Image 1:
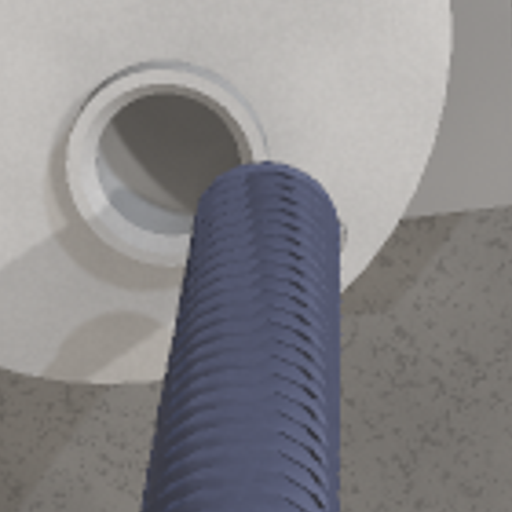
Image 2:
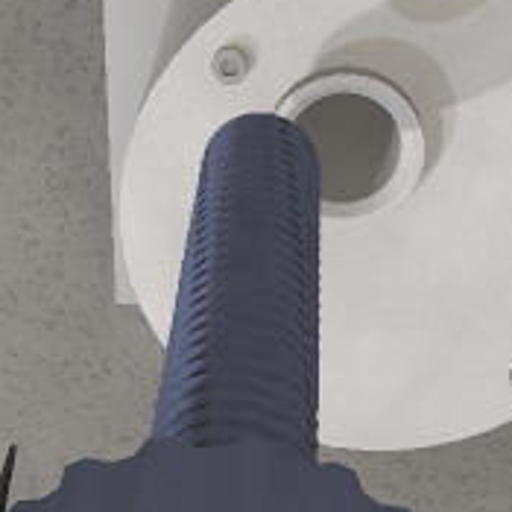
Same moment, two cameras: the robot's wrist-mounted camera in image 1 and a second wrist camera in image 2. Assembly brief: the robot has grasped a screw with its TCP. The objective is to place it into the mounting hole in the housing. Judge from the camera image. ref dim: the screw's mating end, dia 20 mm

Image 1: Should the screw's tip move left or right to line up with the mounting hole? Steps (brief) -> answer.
Leading end at (266, 230), mounting hole at (167, 171)
Gap along the axis ≈ 15.4 mm
Pushed straight in, it lands at (271, 184)
Its miss has a component of 104.7 px right
Scale that way ≈ 7.2 px/mm
Offset = 104.7 / 7.2 = 14.5 mm
Answer: left
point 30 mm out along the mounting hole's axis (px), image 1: (145, 266)
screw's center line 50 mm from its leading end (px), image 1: (248, 426)
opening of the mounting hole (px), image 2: (343, 154)
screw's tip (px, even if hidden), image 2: (260, 167)
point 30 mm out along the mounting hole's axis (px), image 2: (345, 232)
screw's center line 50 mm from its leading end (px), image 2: (245, 324)
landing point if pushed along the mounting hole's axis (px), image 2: (264, 130)
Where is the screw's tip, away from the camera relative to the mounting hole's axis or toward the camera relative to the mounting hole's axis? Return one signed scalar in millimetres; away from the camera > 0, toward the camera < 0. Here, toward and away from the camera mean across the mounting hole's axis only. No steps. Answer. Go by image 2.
-4.0
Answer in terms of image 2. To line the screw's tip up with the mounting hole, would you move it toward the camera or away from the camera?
away
